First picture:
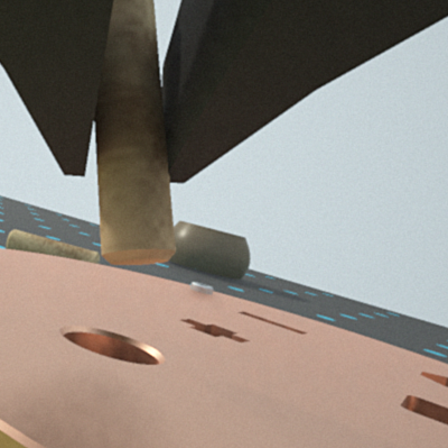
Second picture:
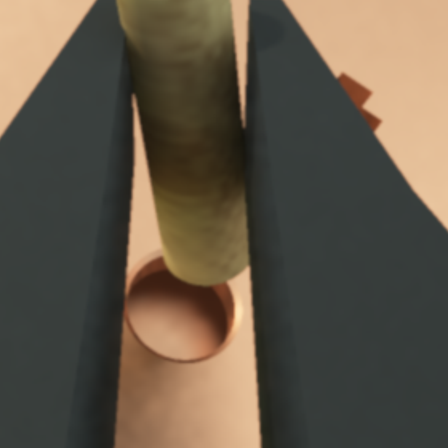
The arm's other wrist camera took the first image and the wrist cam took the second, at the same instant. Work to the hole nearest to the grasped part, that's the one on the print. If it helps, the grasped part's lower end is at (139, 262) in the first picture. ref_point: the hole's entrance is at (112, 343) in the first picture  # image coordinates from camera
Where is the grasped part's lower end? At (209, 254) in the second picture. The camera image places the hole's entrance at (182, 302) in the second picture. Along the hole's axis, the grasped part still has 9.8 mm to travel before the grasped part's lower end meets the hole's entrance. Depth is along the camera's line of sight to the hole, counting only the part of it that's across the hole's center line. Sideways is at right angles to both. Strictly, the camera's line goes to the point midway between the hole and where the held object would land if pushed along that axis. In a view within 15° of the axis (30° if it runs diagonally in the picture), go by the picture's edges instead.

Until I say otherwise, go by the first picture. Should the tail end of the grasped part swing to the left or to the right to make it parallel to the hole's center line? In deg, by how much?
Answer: 17.9° right

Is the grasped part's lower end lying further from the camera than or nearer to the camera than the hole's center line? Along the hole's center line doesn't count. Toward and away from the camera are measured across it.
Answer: further

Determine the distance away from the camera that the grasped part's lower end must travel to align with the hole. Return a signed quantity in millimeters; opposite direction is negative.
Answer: -0.8

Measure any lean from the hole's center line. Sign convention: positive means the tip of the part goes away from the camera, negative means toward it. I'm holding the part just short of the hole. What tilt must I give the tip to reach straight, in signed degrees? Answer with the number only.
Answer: 10.9

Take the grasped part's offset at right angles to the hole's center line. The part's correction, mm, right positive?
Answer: -0.8 mm
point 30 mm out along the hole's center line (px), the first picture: (174, 93)
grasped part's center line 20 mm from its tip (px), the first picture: (127, 102)
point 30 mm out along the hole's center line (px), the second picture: (249, 146)
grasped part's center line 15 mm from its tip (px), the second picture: (194, 141)
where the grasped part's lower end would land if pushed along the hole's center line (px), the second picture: (190, 296)
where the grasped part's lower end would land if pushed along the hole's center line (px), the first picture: (118, 344)
